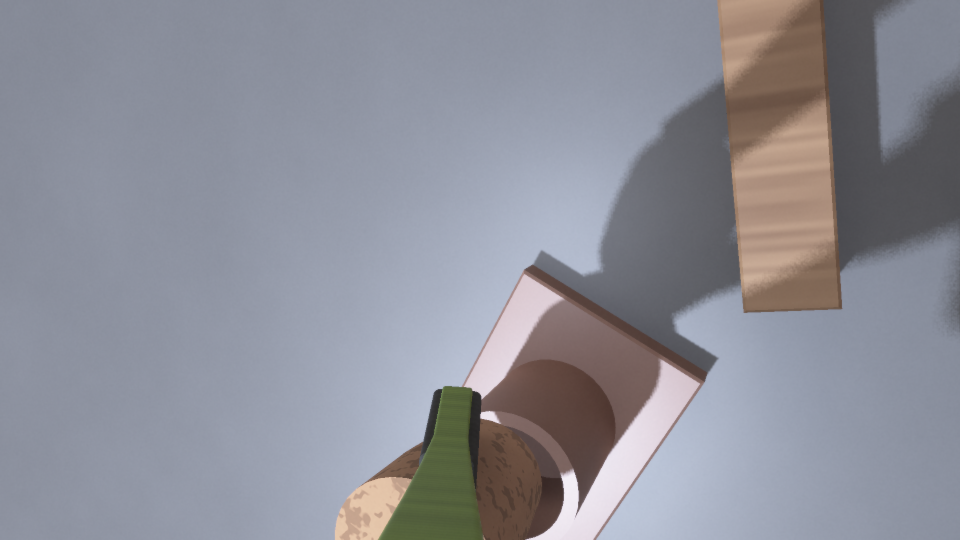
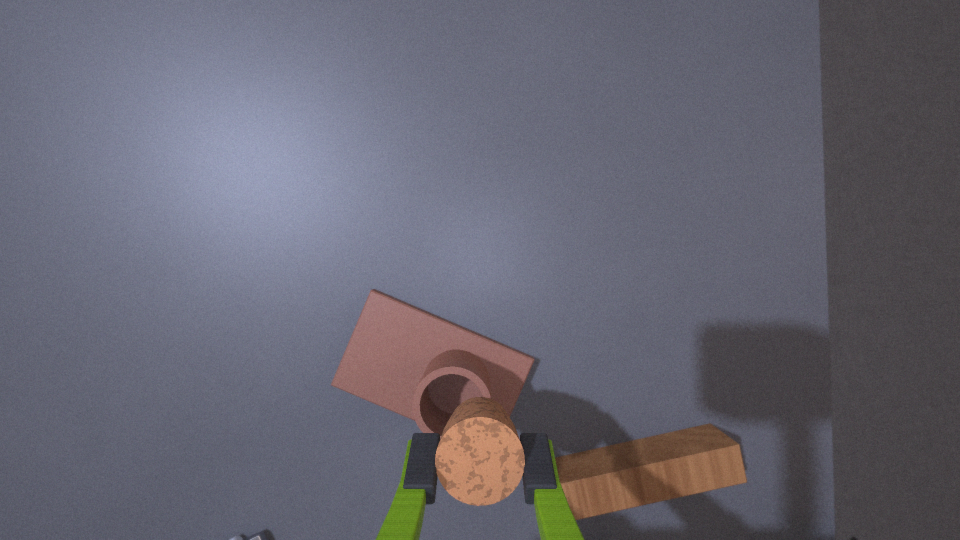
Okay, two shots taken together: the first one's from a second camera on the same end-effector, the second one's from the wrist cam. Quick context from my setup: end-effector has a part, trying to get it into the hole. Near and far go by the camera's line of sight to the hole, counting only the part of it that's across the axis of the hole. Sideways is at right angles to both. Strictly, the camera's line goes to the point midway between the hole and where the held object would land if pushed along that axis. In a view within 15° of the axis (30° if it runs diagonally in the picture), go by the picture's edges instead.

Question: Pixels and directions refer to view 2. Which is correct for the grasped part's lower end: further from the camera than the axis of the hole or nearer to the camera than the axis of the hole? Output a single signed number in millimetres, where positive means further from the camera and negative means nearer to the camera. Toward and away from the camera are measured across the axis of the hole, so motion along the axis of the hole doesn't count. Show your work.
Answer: View 2: leading end at (479, 426), hole at (451, 406)
View 1: leading end at (485, 474), hole at (504, 483)
Let g be the gap along the axis, d the offset away from view 2's camera, and s the offset to the right in view 2
s ≈ 11.3 mm
In view 2 it looks 5.2 mm out along the axis: 0.32 g + 0.94 d - 0.09 s = 5.2
In view 1 it looks 1.1 mm out along the axis: 0.58 g - 0.32 d - 0.75 s = 1.1
Solving: g = 17.0 mm, d = 0.8 mm
Answer: 0.8

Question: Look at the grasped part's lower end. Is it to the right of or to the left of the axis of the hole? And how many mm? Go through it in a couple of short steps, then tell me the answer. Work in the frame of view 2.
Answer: Leading end at (479, 426), hole at (451, 406)
Gap along the axis ≈ 17.1 mm
Pushed straight in, it lands at (479, 410)
Its miss has a component of 28.3 px to the right
Scale that way ≈ 2.5 px/mm
Offset = 28.3 / 2.5 = 11.3 mm
Answer: right, 11.3 mm
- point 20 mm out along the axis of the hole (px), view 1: (465, 533)
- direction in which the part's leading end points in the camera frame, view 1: [0.39, -0.20, 0.90]
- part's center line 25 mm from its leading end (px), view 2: (479, 456)
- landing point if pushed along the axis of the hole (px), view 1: (516, 436)

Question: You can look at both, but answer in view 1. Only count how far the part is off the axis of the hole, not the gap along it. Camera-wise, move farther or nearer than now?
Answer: Farther

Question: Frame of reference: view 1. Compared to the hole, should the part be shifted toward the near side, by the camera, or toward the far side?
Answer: Toward the far side, 10.7 mm.
